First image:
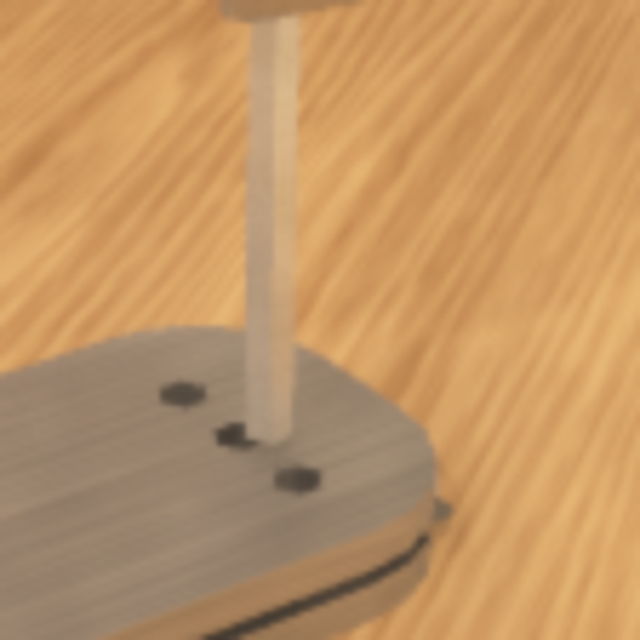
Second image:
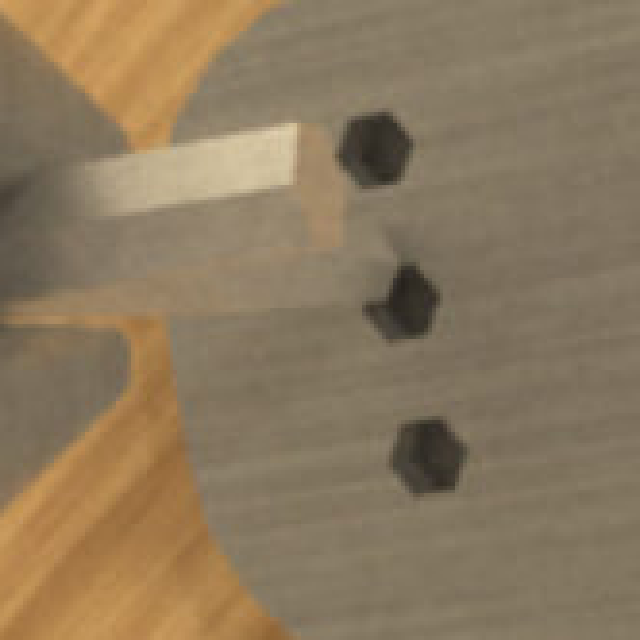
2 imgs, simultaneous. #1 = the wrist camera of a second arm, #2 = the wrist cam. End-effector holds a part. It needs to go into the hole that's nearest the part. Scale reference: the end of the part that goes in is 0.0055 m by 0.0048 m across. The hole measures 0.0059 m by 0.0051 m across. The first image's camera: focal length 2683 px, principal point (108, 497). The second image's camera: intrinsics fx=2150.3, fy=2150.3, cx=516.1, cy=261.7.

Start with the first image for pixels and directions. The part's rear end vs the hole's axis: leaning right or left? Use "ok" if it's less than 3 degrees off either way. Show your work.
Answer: Tip at (268, 432)
30 mm back along its center line: (271, 176)
If it were straight, that would be at (272, 175)
The difference has a component of 1.1 px left
At about 10.04 px/mm, that's 1.1 / 10.04 = 0.1 mm
Its rear end leans asin(0.1 / 30) = 0° that way
So: ok
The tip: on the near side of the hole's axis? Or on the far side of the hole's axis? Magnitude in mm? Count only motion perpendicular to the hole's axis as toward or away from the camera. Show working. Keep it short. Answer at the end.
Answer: The first image: tip at (268, 432), hole at (239, 435)
The second image: tip at (364, 267), hole at (401, 303)
Let g be the gap along the axis, d the offset away from the first image's camera, and s the offset to the right in the first image
s ≈ 3.1 mm
In the first image it looks 0.3 mm out along the axis: 0.86 g + 0.52 d = 0.3
In the second image it looks -2.6 mm across the axis (down is positive): 0.87 d - 0.49 s = -2.6
Solving: g = 1.1 mm, d = -1.2 mm
So: 1.2 mm to the near side
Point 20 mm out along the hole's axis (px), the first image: (241, 268)
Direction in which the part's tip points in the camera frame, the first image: [0.02, 0.84, 0.54]
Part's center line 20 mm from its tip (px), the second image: (245, 268)
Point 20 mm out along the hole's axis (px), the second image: (286, 310)
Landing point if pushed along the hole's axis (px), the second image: (370, 267)
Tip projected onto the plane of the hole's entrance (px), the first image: (268, 442)
